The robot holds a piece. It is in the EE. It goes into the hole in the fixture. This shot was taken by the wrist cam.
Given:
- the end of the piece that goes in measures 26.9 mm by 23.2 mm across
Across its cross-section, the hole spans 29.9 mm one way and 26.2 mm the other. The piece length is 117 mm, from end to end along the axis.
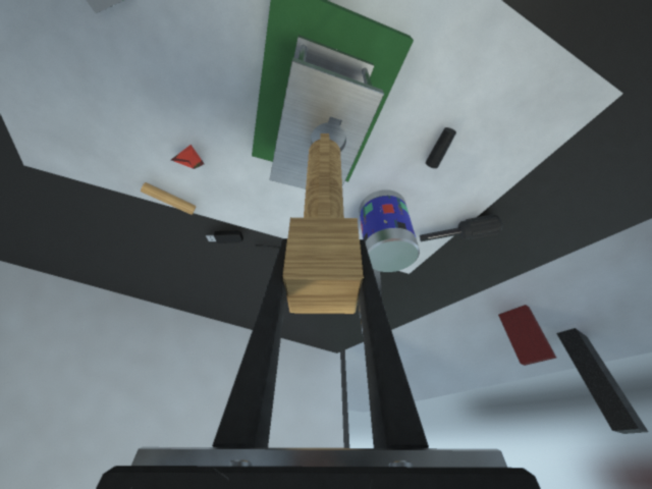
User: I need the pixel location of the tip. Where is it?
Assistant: (324, 153)
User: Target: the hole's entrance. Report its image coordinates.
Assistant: (328, 140)
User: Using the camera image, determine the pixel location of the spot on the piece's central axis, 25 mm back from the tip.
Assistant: (324, 174)
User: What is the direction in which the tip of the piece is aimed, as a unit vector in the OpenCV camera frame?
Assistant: [0.00, -0.77, 0.64]
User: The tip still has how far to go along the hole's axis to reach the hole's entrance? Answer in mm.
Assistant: 8 mm
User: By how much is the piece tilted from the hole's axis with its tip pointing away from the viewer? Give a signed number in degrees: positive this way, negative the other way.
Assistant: -1.1
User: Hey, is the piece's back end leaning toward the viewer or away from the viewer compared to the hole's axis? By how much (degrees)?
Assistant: 1.1° away
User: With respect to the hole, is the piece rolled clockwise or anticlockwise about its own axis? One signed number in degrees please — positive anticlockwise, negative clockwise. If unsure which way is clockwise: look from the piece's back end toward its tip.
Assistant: 16.8
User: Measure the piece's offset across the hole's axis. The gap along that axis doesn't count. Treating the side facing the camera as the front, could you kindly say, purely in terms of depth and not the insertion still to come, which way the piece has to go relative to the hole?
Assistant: Toward the front
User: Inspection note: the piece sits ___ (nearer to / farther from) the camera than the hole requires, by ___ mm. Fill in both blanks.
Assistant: Farther from, 6 mm
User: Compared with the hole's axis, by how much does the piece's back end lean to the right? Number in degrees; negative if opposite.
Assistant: -0.4
